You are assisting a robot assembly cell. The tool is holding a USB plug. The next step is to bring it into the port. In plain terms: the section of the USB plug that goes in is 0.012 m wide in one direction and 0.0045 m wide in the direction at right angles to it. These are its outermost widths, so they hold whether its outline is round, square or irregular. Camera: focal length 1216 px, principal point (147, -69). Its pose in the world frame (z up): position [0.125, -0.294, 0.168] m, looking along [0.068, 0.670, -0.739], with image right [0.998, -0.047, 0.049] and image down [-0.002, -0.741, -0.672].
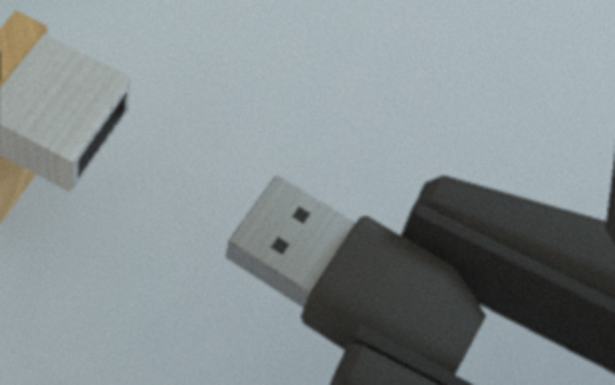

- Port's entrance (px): (102, 134)
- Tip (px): (250, 215)
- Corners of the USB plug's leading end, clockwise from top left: (276, 173), (271, 190), (223, 257), (227, 240)
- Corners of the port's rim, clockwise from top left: (126, 91), (125, 111), (77, 179), (77, 159)
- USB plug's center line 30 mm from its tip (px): (462, 348)
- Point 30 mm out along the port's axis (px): (305, 240)
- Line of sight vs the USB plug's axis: 80.2°

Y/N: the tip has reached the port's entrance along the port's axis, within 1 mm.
No
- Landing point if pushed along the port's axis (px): (102, 138)
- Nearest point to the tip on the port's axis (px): (250, 212)

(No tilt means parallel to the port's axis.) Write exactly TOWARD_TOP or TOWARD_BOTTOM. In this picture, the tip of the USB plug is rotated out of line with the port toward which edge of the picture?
TOWARD_TOP

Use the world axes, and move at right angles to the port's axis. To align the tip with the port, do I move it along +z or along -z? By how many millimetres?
+z, 1 mm

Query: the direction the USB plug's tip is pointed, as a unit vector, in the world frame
[-0.79, 0.61, 0.00]

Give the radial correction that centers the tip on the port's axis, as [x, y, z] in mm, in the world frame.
[0.0, -0.1, 0.9]

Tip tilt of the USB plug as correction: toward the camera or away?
As correction, the tip should be tilted 2.2° toward the camera.

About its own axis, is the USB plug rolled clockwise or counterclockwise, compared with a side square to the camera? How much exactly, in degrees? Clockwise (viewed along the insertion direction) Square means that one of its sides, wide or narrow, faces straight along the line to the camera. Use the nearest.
Clockwise, 28.5°

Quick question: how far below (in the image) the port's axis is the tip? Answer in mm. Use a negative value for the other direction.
0

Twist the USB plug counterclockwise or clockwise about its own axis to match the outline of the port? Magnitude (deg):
0.0°
